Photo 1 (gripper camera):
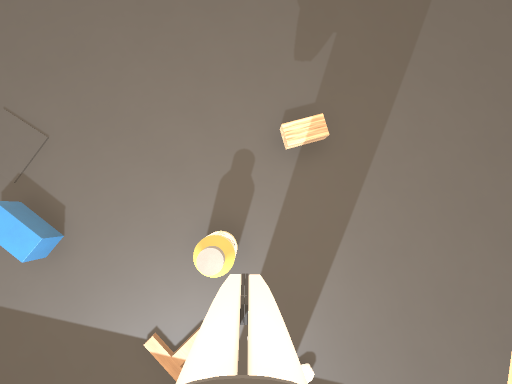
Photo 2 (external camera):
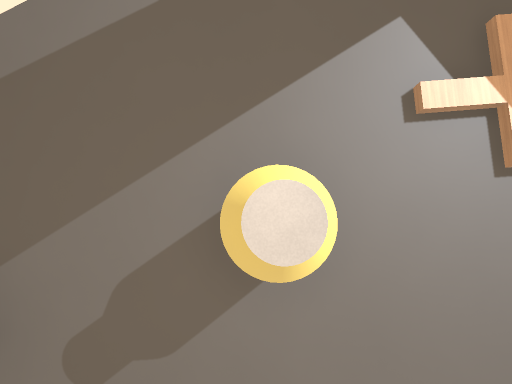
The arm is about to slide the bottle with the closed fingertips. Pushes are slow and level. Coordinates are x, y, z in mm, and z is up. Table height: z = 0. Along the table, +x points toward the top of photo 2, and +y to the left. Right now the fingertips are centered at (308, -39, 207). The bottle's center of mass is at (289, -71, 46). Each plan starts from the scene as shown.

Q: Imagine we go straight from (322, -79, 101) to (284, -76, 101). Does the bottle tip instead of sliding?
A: Yes.

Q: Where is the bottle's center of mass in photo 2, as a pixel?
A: (275, 223)

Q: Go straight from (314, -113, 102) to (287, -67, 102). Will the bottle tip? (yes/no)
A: yes

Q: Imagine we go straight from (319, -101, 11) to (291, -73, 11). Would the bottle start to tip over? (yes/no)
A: no

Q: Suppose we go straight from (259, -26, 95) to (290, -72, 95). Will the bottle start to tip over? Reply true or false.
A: true

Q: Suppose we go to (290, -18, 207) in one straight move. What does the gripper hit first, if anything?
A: Nothing
